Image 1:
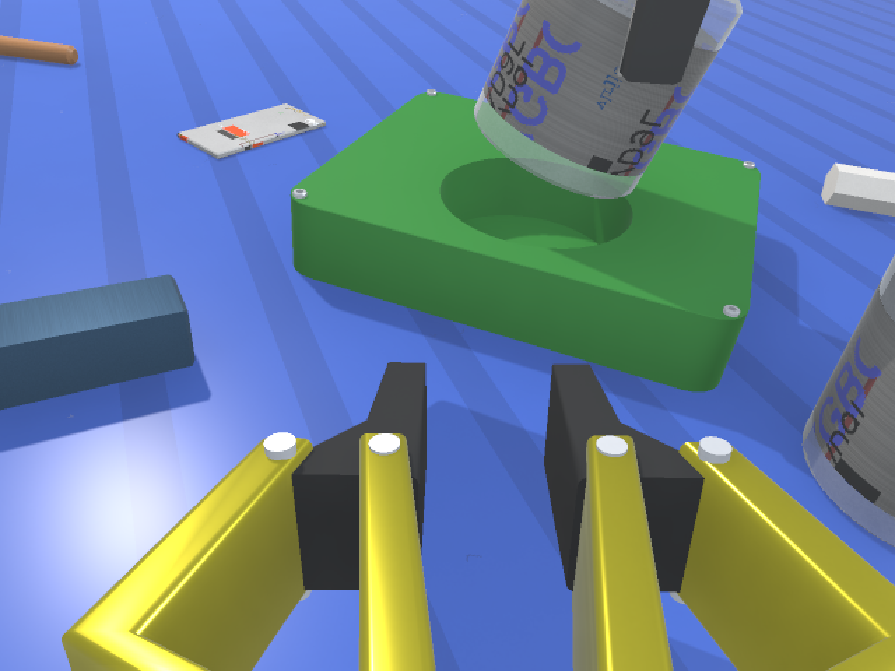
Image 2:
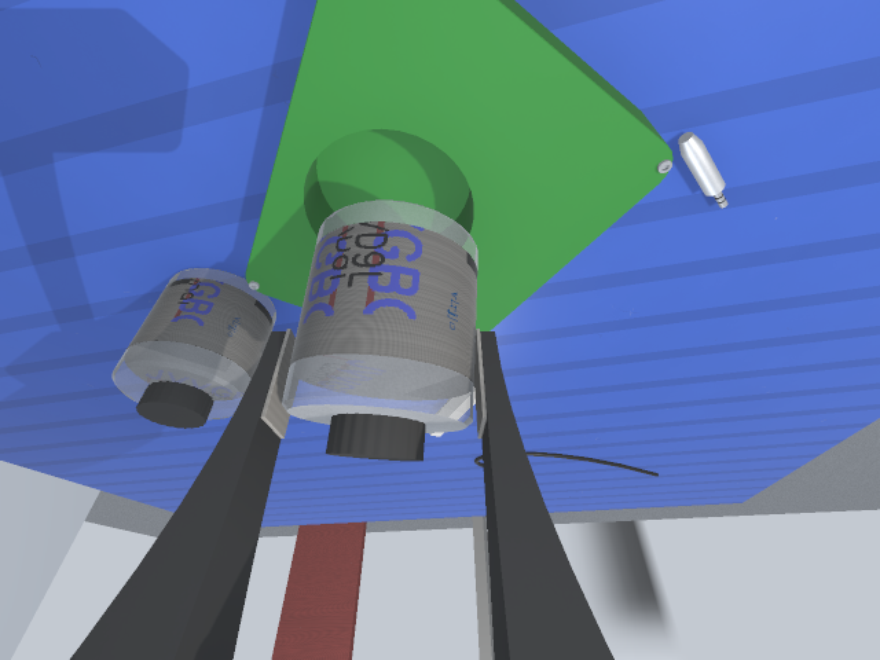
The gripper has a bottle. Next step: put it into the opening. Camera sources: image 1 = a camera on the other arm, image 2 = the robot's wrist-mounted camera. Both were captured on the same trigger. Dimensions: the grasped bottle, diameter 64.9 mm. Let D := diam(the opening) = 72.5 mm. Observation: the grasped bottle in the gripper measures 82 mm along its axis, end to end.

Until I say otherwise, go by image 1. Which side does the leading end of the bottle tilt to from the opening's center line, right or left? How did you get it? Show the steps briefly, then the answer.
Leading end at (553, 150)
50 mm back along its center line: (622, 18)
If it were straight, that would be at (579, 6)
The difference has a component of 44.7 px right
At about 3.08 px/mm, that's 44.7 / 3.08 = 14.5 mm
Its back end leans asin(14.5 / 50) = 17° that way, so its leading end points left
Answer: left

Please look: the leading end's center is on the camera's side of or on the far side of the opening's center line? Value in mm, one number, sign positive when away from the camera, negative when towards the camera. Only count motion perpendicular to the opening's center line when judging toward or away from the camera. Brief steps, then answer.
Image 1: leading end at (553, 150), opening at (536, 198)
Image 2: leading end at (399, 250), opening at (390, 216)
Let g be the gap along the axis, d the offset away from image 1's camera, and s the offset to the right in image 1
s ≈ 2.9 mm
In image 1 it looks 18.0 mm out along the axis: 0.9 g + 0.44 d = 18.0
In image 2 it looks 5.8 mm across the axis (right is positive): 0.99 d - 0.14 s = 5.8
Solving: g = 16.9 mm, d = 6.3 mm
Answer: 6.3
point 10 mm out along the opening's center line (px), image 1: (540, 173)
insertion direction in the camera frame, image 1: [-0.10, 0.80, 0.59]
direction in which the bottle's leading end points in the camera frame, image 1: [-0.39, 0.73, 0.56]
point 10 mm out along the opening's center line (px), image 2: (388, 230)
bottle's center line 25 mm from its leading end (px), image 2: (393, 305)
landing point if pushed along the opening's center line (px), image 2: (402, 225)
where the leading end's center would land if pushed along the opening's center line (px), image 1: (545, 192)

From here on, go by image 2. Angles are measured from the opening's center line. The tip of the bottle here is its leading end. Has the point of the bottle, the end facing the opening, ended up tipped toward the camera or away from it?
Toward the camera

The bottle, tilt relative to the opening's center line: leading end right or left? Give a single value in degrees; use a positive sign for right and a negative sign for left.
1

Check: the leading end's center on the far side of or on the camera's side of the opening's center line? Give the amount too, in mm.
3.9 mm to the far side

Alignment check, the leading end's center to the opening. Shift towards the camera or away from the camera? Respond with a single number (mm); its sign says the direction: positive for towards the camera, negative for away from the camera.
3.9
